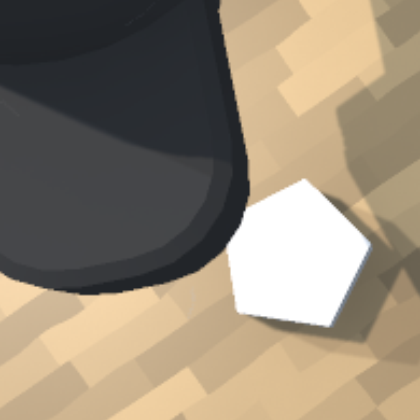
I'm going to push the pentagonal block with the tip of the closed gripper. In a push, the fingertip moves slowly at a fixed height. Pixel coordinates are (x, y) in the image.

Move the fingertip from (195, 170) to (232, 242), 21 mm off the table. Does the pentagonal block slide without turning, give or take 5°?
No.
